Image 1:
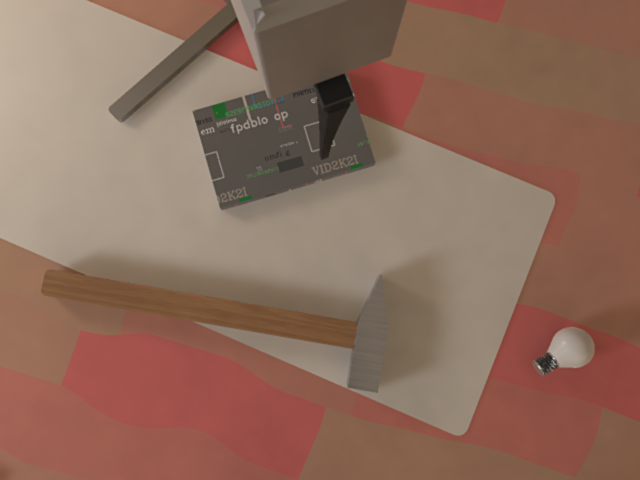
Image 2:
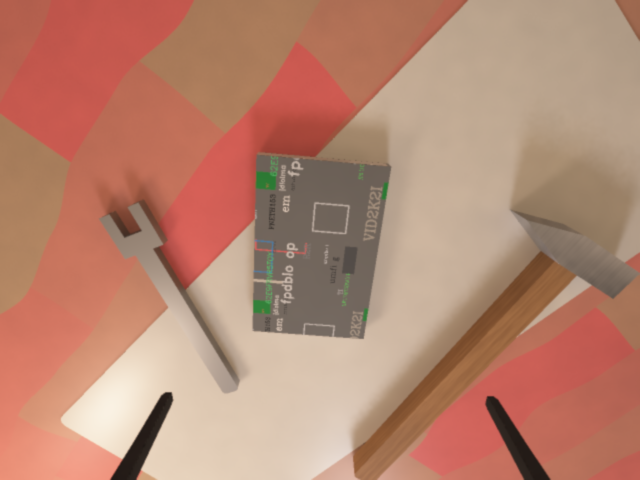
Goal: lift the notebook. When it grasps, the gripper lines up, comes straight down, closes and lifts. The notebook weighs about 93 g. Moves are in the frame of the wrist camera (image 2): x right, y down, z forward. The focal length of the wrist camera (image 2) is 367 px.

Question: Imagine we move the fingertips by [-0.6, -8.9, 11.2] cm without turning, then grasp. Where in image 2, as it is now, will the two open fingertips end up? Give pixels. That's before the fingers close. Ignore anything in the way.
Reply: [233, 178] and [395, 181]

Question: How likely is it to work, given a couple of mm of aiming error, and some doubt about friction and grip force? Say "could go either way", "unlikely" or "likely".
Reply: likely
